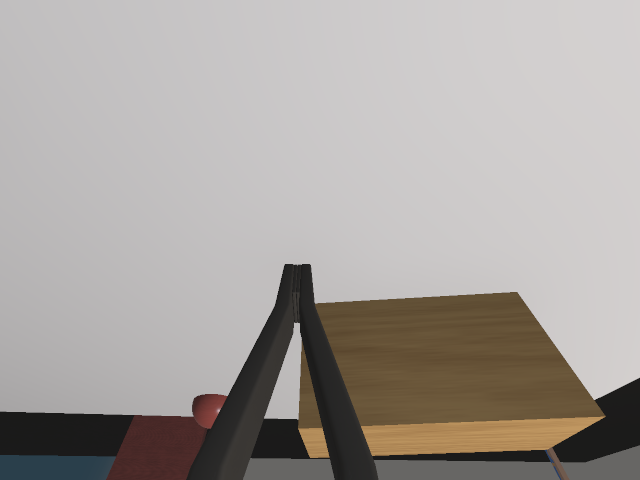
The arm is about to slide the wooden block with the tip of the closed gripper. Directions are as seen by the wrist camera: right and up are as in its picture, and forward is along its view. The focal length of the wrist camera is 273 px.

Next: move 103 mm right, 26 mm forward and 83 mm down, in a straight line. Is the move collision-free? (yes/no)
no

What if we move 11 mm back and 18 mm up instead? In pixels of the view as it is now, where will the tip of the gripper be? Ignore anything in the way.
[296, 245]

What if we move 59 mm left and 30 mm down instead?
[184, 337]

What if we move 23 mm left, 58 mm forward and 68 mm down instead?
[272, 361]
